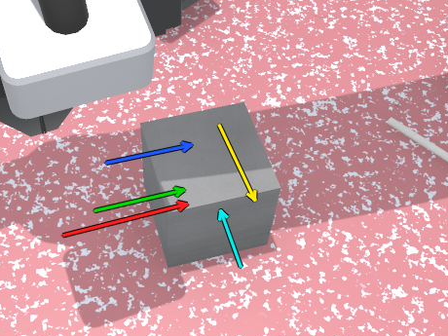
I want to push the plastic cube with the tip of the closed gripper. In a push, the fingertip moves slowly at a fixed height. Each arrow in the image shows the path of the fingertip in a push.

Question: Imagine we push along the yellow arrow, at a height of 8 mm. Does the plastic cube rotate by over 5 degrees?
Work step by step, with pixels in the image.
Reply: The push goes from [219, 125] to [254, 199].
In the image, it goes mostly down.
The center of mass is at [205, 185]. Projected to the push's height, it's at [204, 205].
The push's line passes right of the center of mass.
Pushing down, right of the center of mass, turns it clockwise.
Answer: Yes
